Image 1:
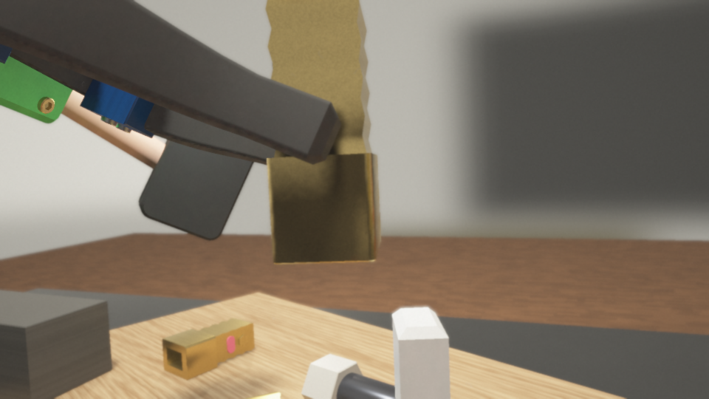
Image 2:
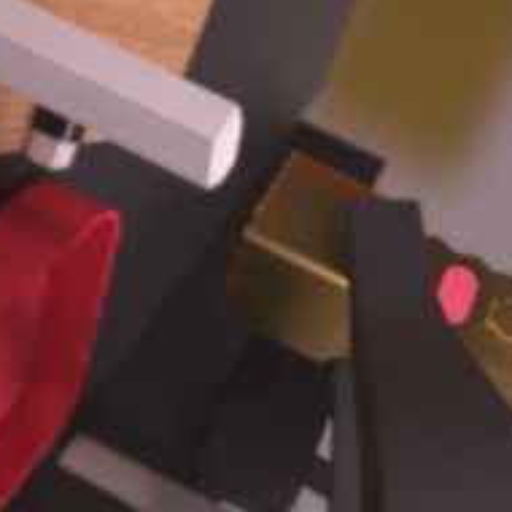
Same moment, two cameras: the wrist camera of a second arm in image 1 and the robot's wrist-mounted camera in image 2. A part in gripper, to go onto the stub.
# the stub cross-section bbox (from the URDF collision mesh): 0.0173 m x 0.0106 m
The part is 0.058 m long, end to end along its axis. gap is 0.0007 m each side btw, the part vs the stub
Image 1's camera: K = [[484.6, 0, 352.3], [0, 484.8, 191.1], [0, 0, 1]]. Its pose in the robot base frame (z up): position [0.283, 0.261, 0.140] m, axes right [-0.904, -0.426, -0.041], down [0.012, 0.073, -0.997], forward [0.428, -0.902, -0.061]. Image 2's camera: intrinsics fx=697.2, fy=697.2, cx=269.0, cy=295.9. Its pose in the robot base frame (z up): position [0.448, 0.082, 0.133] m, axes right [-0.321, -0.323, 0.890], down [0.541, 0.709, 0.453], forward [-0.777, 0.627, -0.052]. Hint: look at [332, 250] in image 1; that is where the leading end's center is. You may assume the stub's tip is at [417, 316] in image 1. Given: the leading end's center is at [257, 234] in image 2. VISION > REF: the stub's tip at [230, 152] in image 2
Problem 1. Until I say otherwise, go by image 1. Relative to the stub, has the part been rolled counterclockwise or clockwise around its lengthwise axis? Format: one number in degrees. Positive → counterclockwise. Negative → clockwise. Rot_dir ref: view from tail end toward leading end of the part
-5

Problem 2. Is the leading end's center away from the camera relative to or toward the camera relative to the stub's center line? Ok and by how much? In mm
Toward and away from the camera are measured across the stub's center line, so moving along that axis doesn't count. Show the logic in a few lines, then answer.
Image 1: leading end at [332, 250], stub at [417, 316]
Image 2: leading end at [257, 234], stub at [230, 152]
Let g be the gap along the axis, d the offset away from image 1's camera, and s the offset to the right in image 1
s ≈ -19.3 mm
In image 1 it looks 15.3 mm out along the axis: 0.95 g + 0.31 d + 0.03 s = 15.3
In image 2 it looks 11.8 mm across the axis (down is positive): -0.6 d - 0.8 s = 11.8
Solving: g = 14.7 mm, d = 6.1 mm
So: Away, 6.1 mm

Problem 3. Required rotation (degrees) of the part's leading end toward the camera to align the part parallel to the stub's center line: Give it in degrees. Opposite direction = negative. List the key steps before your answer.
Leading end at [332, 250]
50 mm back along its center line: [321, 39]
If it were straight, that would be at [323, 39]
The difference has a component of 0.3 px away from the camera
At about 1.15 px/mm, that's 0.3 / 1.15 = 0.3 mm
Its tail end leans asin(0.3 / 50) = 0° that way
So: 0

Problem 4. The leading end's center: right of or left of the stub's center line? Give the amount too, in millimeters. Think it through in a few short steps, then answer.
Leading end at [332, 250], stub at [417, 316]
Gap along the axis ≈ 14.7 mm
Pushed straight on, it lands at [335, 310]
Its miss has a component of 82.2 px left
Scale that way ≈ 4.25 px/mm
Offset = 82.2 / 4.25 = 19.3 mm
So: Left, 19.3 mm
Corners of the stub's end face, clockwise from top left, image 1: [400, 308], [427, 307], [437, 325], [406, 327]
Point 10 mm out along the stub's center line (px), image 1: [416, 273]
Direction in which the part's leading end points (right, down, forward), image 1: [0.05, 1.00, 0.06]
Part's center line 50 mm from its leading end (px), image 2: [492, 354]
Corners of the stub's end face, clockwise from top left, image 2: [241, 122], [233, 160], [220, 181], [226, 144]
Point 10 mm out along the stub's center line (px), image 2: [272, 173]
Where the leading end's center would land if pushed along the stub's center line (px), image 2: [189, 201]
